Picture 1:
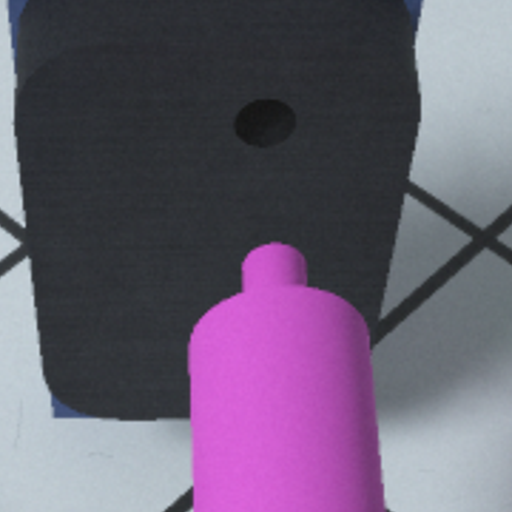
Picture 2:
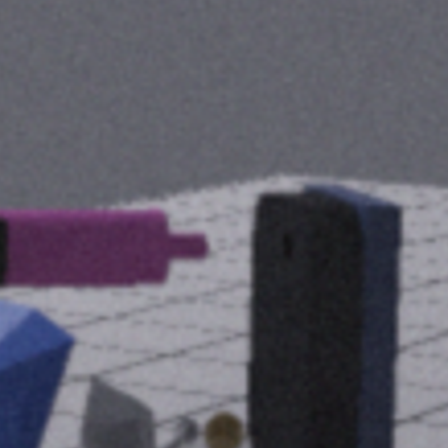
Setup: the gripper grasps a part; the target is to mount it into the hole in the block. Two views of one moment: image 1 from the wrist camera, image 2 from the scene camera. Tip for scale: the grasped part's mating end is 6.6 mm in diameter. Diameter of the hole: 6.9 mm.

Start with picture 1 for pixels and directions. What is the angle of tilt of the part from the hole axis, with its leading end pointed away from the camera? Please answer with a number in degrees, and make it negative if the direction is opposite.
0

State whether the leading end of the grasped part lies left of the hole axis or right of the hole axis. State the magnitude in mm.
0 mm
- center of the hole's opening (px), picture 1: (265, 123)
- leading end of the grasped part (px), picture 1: (273, 264)
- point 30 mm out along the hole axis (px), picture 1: (278, 342)
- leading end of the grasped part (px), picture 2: (205, 246)
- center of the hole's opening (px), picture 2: (287, 246)
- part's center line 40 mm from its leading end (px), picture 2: (36, 248)
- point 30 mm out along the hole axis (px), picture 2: (162, 247)
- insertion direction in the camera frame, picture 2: [0.99, -0.01, 0.16]
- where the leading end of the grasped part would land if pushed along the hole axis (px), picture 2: (287, 246)
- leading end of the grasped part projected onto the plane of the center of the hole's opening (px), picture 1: (265, 123)
